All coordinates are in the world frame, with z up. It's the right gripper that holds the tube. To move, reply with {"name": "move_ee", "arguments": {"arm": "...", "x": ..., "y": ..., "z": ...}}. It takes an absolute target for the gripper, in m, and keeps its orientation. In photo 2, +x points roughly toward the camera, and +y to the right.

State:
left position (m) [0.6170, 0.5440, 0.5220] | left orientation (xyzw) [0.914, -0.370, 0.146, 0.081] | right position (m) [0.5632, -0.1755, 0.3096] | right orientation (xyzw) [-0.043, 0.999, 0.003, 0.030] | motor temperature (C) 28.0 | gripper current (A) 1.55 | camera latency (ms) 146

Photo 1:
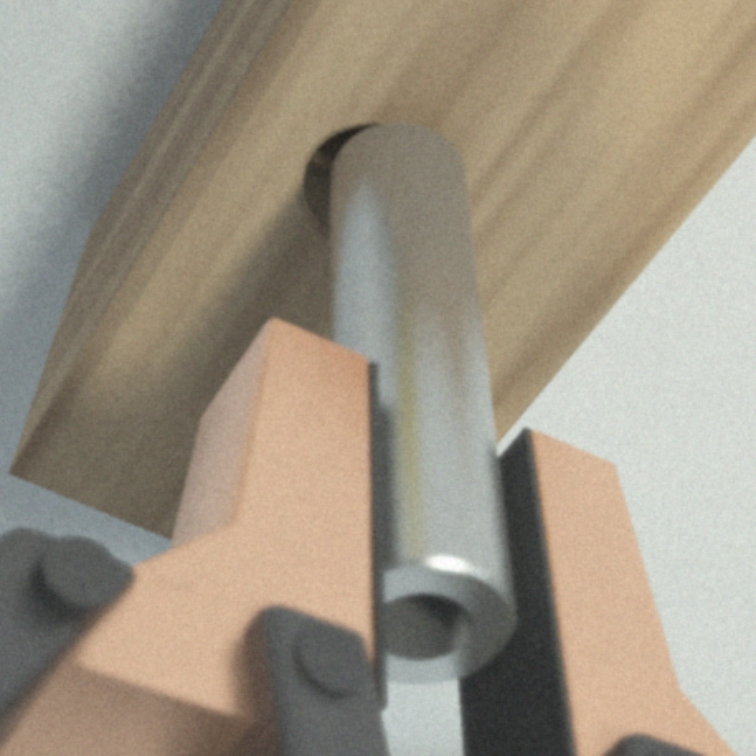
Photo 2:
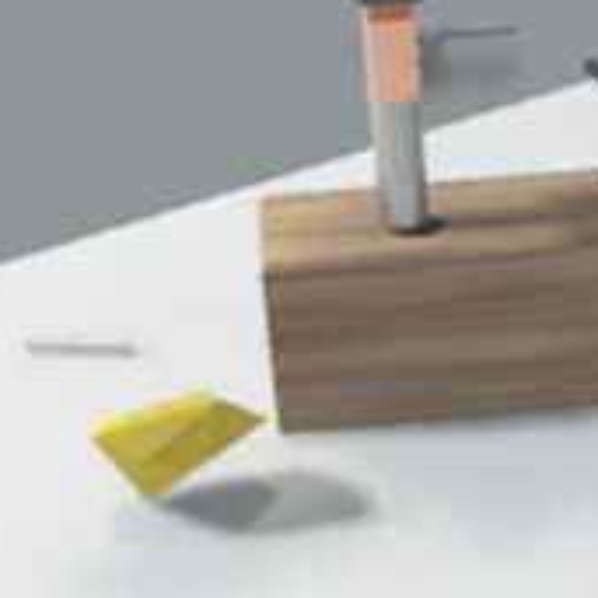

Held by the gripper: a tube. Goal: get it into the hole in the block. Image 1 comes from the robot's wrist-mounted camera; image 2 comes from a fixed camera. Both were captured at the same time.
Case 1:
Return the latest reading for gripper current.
1.55 A
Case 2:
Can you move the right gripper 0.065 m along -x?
{"name": "move_ee", "arguments": {"arm": "right", "x": 0.4982, "y": -0.1755, "z": 0.3096}}
